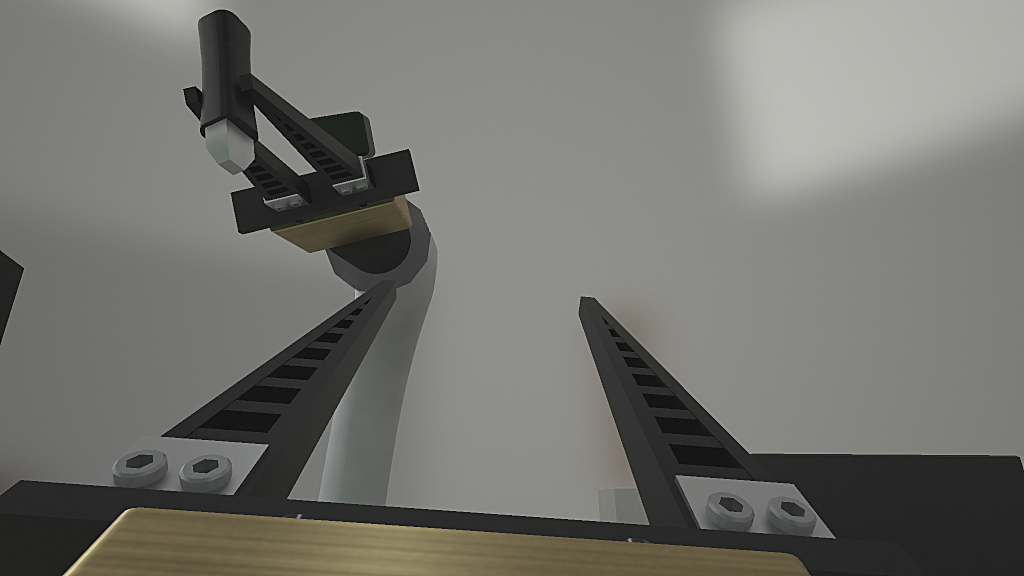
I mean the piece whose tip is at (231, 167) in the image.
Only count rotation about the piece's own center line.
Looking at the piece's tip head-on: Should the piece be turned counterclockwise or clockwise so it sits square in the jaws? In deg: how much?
clockwise, 13°

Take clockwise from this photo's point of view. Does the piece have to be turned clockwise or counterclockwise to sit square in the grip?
clockwise
